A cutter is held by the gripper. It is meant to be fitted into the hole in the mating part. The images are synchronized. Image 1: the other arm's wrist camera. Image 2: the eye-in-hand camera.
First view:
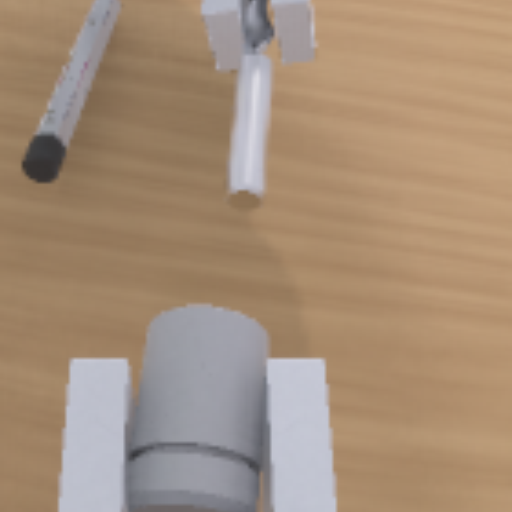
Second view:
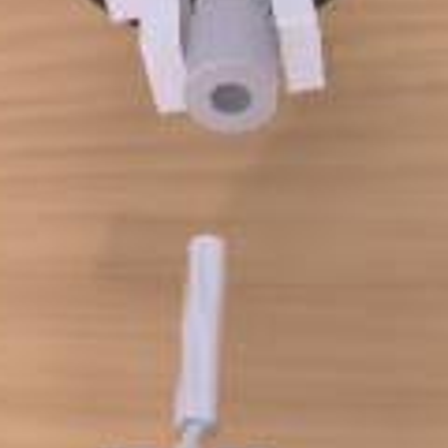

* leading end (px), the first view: (244, 200)
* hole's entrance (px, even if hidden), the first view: (208, 335)
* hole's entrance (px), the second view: (230, 99)
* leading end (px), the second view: (208, 245)
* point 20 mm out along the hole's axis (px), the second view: (225, 192)
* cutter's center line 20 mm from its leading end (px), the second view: (199, 367)
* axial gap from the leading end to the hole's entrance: 0.025 m
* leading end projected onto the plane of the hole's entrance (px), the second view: (216, 124)
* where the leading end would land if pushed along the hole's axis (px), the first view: (231, 355)
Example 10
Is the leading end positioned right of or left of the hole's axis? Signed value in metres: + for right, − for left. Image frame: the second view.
-0.002
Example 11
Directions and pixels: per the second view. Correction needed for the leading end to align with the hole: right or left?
right
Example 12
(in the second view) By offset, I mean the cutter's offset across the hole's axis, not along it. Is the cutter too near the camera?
No
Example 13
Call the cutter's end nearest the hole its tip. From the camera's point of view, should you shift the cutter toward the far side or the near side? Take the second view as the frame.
The near side
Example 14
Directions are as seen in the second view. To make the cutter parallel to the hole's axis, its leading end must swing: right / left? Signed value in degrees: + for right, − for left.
-0.3
